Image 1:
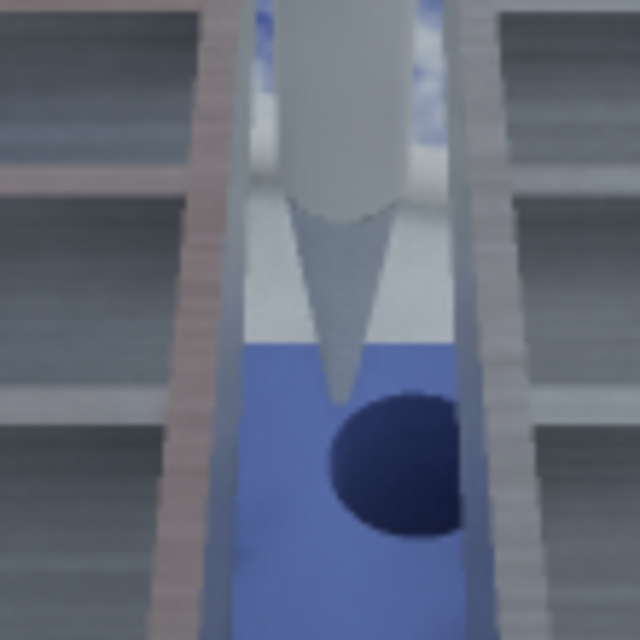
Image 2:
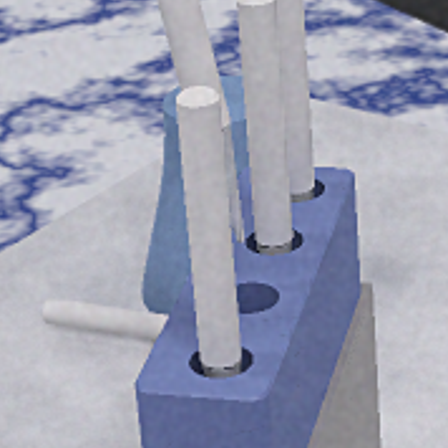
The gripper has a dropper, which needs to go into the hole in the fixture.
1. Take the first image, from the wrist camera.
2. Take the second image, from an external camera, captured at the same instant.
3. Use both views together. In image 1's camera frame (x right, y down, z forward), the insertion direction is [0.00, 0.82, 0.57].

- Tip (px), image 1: (340, 393)
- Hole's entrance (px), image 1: (415, 463)
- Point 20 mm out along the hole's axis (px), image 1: (419, 299)
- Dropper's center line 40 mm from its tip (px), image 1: (344, 85)
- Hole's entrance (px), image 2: (249, 297)
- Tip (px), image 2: (241, 240)
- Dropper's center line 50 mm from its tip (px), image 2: (190, 49)
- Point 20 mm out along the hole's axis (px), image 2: (243, 222)
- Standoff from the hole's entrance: 11.8 mm
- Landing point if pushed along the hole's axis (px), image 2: (244, 284)
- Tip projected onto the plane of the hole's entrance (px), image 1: (340, 488)

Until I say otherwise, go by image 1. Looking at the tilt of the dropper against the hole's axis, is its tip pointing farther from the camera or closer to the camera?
Farther

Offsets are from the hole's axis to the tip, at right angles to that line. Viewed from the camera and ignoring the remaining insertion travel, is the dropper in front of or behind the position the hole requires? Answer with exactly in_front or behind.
in_front

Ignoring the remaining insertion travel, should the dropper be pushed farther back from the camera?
Yes.

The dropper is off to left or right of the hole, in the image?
Left

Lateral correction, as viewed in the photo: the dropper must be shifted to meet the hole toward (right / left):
Right

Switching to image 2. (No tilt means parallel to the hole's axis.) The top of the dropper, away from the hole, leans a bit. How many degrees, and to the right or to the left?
9° to the left

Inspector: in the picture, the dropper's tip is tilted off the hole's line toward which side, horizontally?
Right
